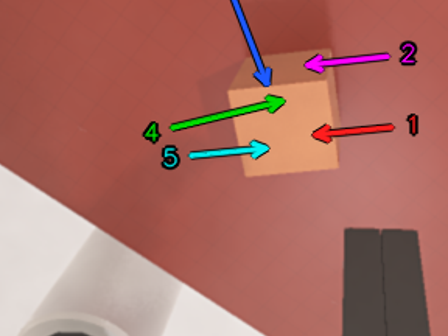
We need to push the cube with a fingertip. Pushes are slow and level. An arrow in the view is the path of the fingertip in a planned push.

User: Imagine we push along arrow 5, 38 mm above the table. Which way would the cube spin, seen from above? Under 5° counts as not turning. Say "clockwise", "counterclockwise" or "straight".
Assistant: counterclockwise
